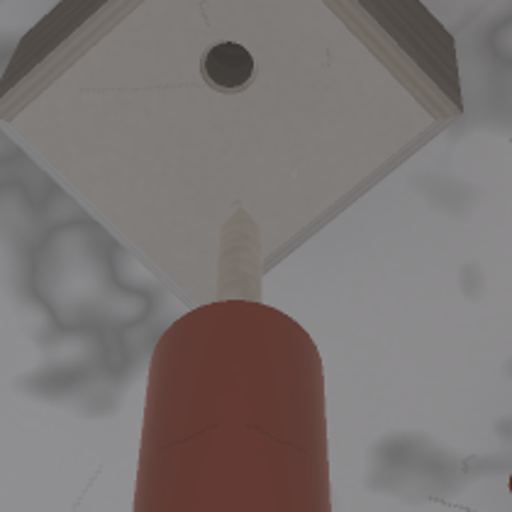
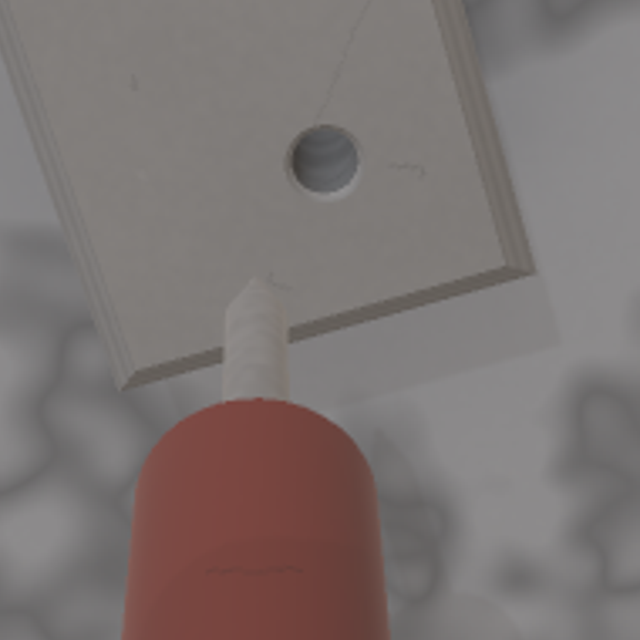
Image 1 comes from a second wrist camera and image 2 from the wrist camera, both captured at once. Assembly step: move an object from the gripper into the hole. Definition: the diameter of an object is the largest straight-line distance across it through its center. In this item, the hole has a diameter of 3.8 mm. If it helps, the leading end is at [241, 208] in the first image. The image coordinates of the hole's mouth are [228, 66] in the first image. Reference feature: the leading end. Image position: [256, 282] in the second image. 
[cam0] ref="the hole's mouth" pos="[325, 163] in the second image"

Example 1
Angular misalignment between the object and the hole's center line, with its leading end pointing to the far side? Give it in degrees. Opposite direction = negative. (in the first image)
1

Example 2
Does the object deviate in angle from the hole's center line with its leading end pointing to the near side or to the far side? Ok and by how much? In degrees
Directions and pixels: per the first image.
Far side, 1°

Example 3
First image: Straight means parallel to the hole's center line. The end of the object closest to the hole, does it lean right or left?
It leans left.

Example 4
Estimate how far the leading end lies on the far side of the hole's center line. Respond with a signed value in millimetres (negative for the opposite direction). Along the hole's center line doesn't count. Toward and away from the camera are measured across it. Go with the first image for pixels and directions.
3.2
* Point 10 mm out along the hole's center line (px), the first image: [219, 115]
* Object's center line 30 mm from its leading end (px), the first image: [234, 437]
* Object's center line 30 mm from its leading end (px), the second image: [256, 587]
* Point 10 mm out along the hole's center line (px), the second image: [332, 222]
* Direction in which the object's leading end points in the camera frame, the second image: [0.00, -0.42, 0.91]
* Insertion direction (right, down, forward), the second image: [-0.01, -0.37, 0.93]
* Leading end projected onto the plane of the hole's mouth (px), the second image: [252, 167]
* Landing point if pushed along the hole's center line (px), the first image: [255, 110]

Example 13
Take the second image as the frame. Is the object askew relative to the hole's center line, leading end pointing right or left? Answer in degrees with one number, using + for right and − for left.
1
